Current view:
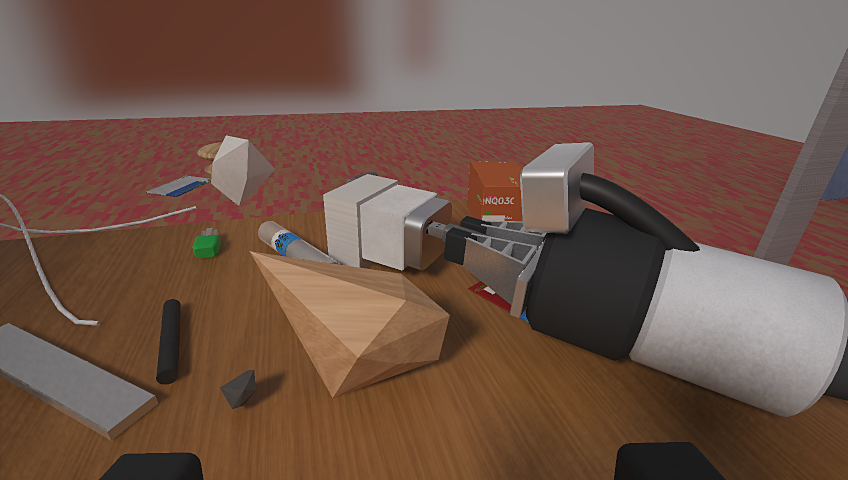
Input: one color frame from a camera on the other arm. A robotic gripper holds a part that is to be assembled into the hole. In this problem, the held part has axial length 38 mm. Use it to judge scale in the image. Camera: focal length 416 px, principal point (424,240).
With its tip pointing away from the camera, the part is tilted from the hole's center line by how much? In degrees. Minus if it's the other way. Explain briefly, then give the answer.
If it were straight, the part would be seen about 66° from end-on
It's seen about 66° from end-on
Its tail end leans 66 - 66 = 0°
So: 0
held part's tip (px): (430,228)
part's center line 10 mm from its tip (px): (443,232)
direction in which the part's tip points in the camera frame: [-0.87, -0.29, 0.41]
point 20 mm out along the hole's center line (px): (455,234)
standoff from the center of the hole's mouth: 2.7 mm
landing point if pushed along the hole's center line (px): (427,227)
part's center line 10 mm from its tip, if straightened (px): (443,231)
